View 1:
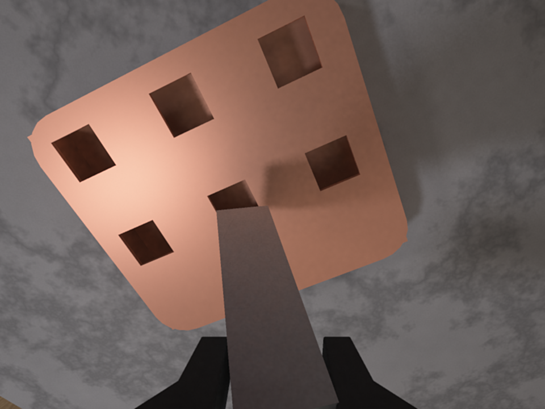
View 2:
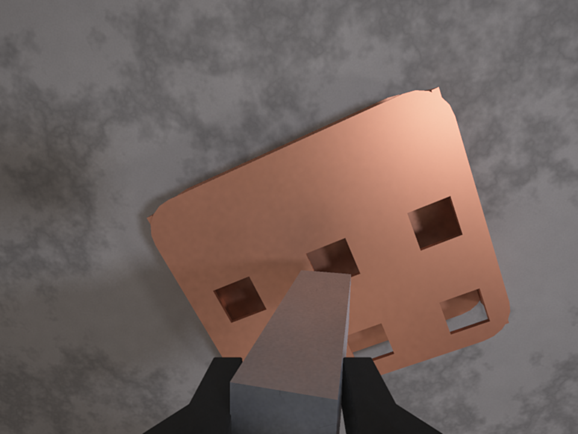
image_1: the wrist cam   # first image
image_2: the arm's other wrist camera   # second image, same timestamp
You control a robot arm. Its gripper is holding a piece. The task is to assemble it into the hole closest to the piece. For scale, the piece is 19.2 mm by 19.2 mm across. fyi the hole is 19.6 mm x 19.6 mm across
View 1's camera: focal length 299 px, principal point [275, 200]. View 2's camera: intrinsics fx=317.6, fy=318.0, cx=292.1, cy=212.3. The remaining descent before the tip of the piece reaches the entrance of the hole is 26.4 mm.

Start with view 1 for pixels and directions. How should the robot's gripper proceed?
Swing the piece's back end 13 deg to the left and 7 deg nearer to the camera, pivoting on its tip. Turn it 24 deg anticlockwise, as seen from its back end. Shift the piece 5 mm to the left and 3 mm further from the camera. Then push it straight in.
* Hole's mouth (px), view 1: [235, 205]
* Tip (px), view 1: [243, 228]
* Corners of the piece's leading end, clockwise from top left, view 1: [216, 210], [267, 205], [267, 245], [220, 251]
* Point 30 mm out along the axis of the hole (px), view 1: [227, 236]
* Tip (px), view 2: [324, 296]
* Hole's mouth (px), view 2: [333, 263]
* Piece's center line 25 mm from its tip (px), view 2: [315, 325]
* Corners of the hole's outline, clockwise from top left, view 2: [305, 253], [345, 237], [360, 273], [321, 288]
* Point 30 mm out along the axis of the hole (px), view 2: [341, 298]
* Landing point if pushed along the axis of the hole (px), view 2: [320, 266]
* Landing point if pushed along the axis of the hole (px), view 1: [247, 203]
